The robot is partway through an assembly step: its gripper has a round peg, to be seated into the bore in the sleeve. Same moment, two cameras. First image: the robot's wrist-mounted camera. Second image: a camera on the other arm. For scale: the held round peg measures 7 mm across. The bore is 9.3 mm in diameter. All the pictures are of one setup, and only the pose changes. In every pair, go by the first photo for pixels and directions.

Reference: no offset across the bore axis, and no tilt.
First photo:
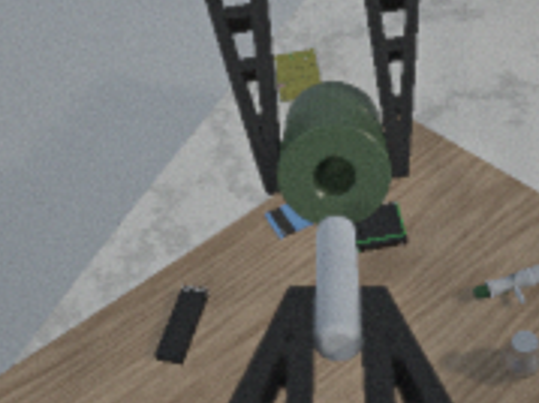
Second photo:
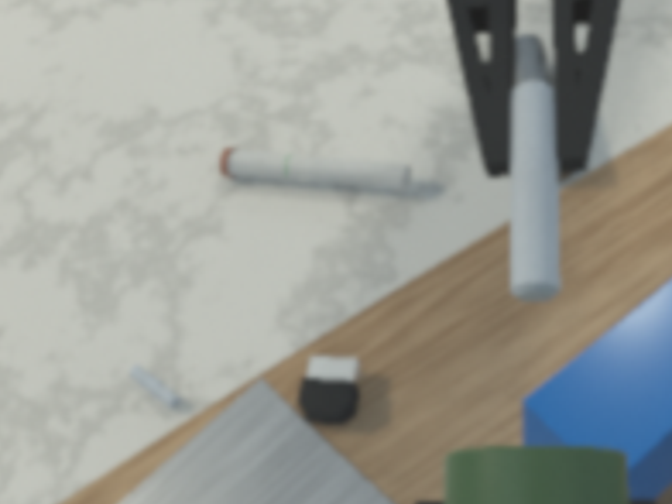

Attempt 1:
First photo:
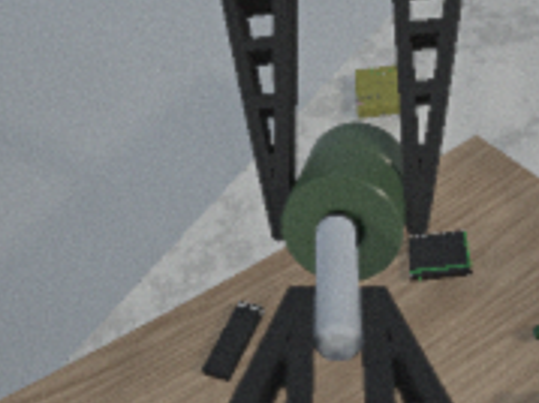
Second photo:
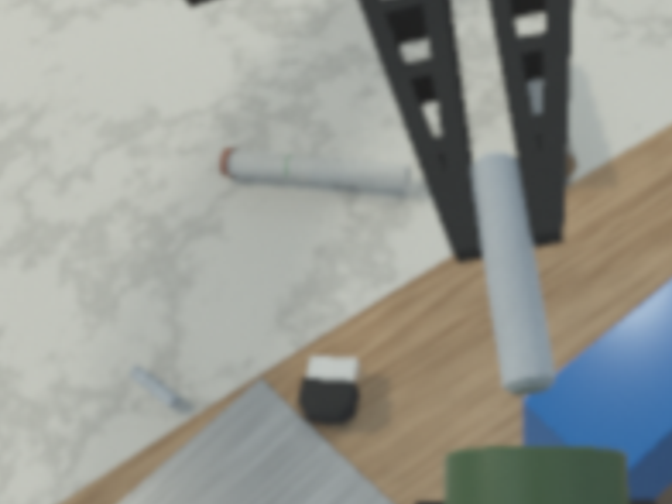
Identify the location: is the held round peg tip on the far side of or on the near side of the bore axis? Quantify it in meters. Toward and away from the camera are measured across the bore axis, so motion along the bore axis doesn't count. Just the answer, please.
0.0049 m to the near side
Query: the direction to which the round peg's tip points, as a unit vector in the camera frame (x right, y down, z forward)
[-0.01, -0.34, 0.94]

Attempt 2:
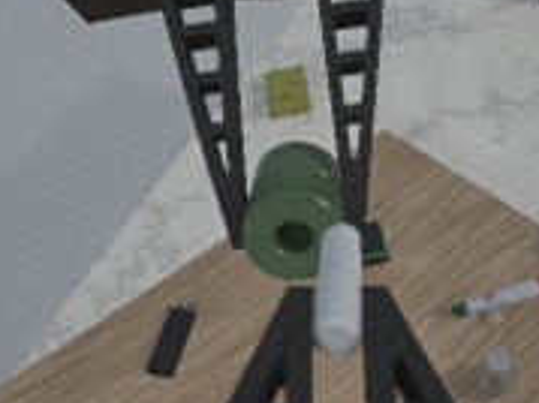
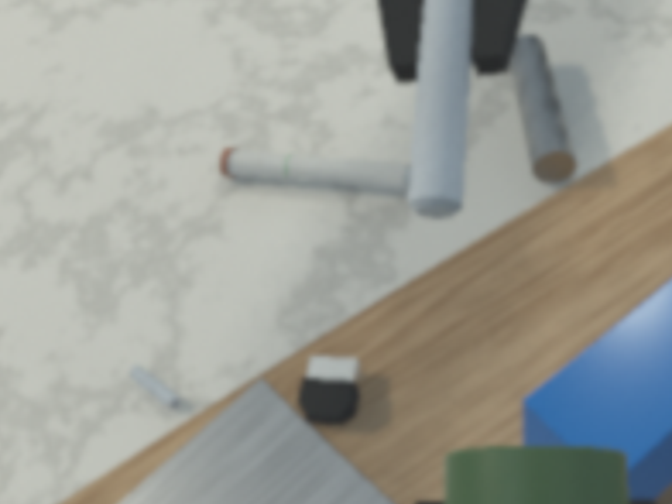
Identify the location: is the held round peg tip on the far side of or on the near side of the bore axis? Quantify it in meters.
0.0176 m to the near side
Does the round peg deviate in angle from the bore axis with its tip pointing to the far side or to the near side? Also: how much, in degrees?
6° to the far side
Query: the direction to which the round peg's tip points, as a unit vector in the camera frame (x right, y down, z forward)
[0.03, -0.25, 0.97]
